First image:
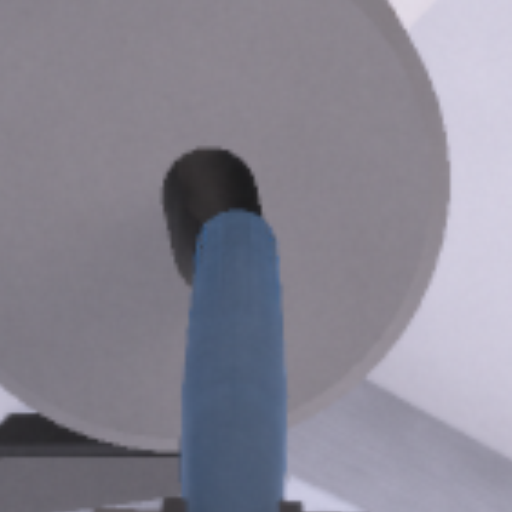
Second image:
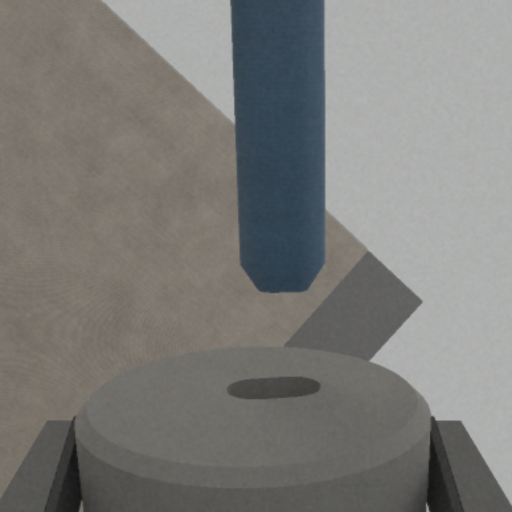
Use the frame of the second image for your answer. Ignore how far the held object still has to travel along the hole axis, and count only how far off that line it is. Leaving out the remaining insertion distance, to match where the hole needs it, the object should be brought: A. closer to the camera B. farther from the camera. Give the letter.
A
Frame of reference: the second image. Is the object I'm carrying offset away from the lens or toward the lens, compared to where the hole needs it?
It's offset away from the lens.
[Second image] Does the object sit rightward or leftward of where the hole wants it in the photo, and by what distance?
Rightward, 1.7 mm
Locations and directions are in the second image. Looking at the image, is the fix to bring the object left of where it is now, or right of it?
The fix is to bring it left.
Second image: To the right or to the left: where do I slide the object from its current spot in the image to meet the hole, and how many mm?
To the left, 1.7 mm
